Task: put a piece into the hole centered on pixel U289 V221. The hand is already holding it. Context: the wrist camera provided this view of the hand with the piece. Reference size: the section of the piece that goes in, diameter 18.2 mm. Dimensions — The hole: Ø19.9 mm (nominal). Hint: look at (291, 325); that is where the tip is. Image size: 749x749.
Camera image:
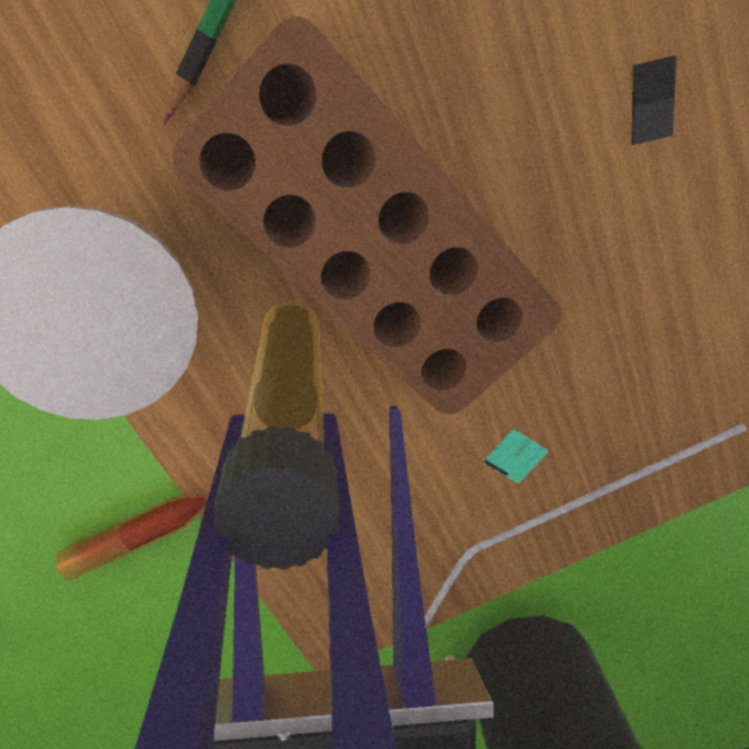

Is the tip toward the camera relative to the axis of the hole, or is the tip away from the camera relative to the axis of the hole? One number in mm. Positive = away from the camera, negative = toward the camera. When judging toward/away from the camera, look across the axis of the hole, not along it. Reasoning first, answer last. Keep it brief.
Tip at (291, 325), hole at (289, 221)
Gap along the axis ≈ 41.4 mm
Pushed straight in, it lands at (281, 286)
Its miss has a component of 58.6 px away from the camera
Scale that way ≈ 2.56 px/mm
Offset = 58.6 / 2.56 = 22.9 mm
Answer: 22.9
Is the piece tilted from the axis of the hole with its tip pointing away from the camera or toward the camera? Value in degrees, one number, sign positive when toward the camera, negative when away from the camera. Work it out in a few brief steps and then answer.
Tip at (291, 325)
50 mm back along its center line: (285, 396)
If it were straight, that would be at (309, 399)
The difference has a component of 9.0 px toward the camera
At about 3.49 px/mm, that's 9.0 / 3.49 = 2.6 mm
Its back end leans asin(2.6 / 50) = 3° that way, so its tip points away from the camera
Answer: -3
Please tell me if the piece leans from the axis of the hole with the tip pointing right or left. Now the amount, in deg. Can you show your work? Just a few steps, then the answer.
Tip at (291, 325)
50 mm back along its center line: (285, 396)
If it were straight, that would be at (309, 399)
The difference has a component of 22.0 px left
At about 3.97 px/mm, that's 22.0 / 3.97 = 5.5 mm
Its back end leans asin(5.5 / 50) = 6° that way, so its tip points right
Answer: right, 6°
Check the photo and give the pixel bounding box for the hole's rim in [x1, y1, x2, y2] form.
[263, 194, 315, 247]
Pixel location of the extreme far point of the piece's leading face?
(298, 347)
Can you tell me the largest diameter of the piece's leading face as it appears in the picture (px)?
50 px
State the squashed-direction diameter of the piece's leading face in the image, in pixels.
47 px
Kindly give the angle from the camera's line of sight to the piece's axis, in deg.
21°
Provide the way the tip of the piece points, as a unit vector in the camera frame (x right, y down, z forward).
[0.01, -0.39, 0.92]
